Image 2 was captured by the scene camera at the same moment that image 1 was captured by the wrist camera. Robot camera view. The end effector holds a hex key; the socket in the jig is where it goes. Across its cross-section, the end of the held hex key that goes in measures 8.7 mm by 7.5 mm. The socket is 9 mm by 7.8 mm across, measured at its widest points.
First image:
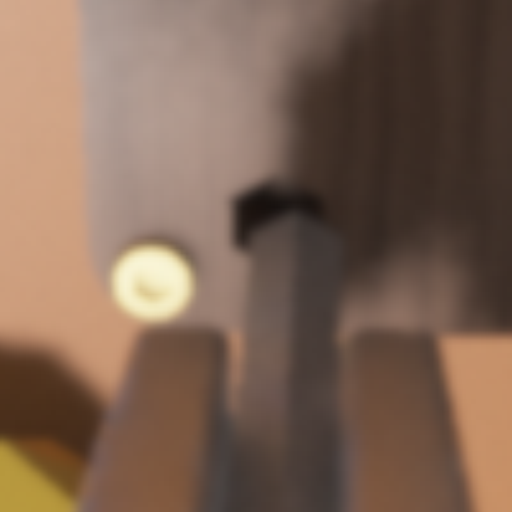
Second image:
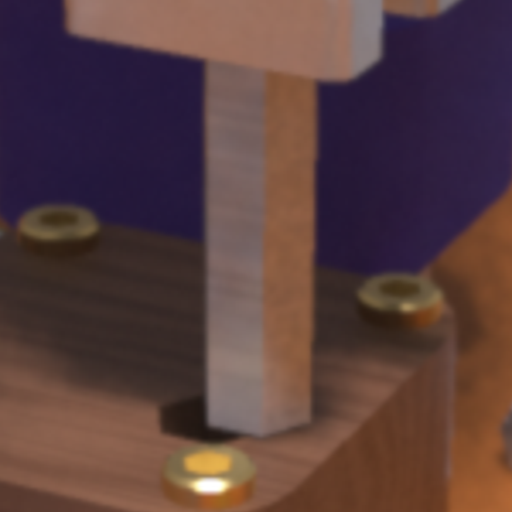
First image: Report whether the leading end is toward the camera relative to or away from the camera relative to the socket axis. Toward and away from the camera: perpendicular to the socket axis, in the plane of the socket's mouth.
Away
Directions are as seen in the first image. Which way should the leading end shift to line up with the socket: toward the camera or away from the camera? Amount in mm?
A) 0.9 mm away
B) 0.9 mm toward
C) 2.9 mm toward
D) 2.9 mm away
C
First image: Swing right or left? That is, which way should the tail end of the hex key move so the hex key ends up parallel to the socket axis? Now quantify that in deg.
0°
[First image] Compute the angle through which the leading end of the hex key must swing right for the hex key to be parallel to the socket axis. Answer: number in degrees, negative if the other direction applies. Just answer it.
0
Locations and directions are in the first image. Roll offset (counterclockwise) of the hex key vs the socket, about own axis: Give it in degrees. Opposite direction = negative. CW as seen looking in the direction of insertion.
0
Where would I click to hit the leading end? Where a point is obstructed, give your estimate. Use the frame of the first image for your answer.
(296, 256)
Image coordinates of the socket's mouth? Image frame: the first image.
(276, 222)
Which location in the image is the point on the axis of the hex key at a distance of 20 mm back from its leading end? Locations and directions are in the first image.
(290, 374)
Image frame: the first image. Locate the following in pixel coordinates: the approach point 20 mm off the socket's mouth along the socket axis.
(268, 338)
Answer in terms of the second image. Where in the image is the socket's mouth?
(211, 419)
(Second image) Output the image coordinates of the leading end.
(257, 416)
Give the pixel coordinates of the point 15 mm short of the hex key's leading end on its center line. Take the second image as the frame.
(258, 228)
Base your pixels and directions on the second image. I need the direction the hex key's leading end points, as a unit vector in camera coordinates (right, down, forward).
[-0.04, 0.85, 0.53]
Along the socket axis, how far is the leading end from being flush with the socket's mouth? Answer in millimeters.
0.2 mm
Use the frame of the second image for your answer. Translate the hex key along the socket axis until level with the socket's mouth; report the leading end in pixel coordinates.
(257, 418)
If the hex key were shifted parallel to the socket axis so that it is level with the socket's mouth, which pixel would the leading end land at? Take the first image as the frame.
(296, 255)
